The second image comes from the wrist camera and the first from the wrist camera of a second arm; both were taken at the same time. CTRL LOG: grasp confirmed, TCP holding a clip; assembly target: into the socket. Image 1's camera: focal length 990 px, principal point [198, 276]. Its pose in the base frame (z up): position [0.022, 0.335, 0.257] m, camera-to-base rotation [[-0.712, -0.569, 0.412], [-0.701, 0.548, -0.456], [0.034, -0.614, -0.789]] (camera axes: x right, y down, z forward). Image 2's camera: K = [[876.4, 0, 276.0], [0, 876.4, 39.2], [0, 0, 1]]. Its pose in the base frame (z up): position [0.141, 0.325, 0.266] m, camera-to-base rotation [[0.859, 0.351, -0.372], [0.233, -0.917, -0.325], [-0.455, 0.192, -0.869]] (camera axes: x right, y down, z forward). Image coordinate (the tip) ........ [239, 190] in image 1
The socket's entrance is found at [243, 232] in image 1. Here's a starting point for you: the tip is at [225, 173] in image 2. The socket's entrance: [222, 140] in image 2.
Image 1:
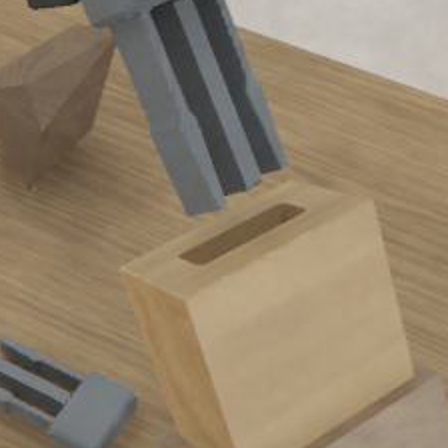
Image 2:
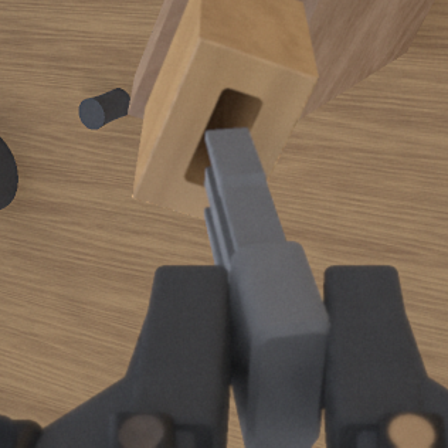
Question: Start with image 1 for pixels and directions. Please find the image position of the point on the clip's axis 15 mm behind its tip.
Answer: [202, 98]
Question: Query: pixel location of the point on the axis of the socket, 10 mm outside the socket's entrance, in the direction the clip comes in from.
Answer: [225, 173]
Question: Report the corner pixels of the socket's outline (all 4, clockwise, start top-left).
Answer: [176, 256], [281, 202], [309, 209], [200, 266]
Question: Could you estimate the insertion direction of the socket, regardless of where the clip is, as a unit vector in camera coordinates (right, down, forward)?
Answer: [0.28, 0.87, 0.39]
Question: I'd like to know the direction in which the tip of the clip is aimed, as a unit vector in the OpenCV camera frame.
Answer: [0.38, 0.89, 0.24]
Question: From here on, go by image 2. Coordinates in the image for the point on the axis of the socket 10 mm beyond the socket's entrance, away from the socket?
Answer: [222, 174]
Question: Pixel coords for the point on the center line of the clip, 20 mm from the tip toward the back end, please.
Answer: [248, 254]
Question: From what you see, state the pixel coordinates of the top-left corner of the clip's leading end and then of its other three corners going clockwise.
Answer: [205, 130], [248, 127], [244, 212], [203, 216]
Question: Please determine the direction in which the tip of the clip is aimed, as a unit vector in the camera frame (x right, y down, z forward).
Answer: [-0.22, -0.48, 0.85]
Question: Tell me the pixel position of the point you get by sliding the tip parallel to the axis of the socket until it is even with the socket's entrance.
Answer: [225, 153]
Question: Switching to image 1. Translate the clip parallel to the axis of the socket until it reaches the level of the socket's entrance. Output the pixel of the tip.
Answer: [249, 225]
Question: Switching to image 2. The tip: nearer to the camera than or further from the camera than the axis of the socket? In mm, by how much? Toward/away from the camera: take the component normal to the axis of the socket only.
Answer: 2.6 mm further
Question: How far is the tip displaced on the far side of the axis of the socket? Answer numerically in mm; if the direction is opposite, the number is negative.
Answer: 2.6
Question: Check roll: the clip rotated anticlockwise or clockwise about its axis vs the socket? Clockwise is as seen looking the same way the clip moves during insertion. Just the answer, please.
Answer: Anticlockwise
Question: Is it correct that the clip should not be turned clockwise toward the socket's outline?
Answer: No
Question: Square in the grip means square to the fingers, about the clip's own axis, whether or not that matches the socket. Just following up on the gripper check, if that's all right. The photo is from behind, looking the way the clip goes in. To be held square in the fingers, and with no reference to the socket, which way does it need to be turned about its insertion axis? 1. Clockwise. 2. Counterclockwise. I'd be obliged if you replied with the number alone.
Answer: 2
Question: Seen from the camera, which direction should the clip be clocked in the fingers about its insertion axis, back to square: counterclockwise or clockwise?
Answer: counterclockwise
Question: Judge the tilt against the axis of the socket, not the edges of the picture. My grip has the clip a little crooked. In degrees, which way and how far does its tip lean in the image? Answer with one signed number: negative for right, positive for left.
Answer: 9.6°
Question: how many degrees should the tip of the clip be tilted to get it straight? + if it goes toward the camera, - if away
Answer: -3.2°
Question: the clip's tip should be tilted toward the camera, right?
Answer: no
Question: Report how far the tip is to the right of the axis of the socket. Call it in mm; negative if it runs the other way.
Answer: 0.5
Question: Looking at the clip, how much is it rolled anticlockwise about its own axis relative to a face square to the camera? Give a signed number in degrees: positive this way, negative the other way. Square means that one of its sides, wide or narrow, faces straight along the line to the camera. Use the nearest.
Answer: -14.2
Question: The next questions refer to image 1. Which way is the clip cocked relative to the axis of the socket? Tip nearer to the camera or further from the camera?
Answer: Nearer
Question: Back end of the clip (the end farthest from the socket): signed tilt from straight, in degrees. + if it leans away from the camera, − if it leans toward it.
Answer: 8.7°
